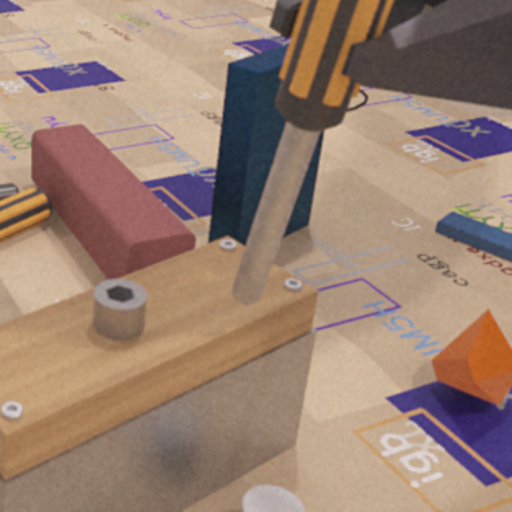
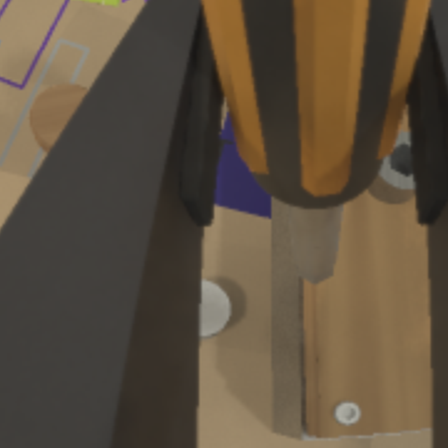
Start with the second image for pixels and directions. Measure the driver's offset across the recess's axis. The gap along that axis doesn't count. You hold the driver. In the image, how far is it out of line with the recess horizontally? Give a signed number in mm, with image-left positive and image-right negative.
+21.9 mm

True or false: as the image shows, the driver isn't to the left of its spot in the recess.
False

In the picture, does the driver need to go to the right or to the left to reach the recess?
It needs to go to the right.

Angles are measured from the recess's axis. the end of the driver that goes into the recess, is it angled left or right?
right

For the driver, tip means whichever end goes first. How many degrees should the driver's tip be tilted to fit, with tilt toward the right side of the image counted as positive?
-11°

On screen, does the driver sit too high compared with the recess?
No

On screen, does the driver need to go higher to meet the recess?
Yes
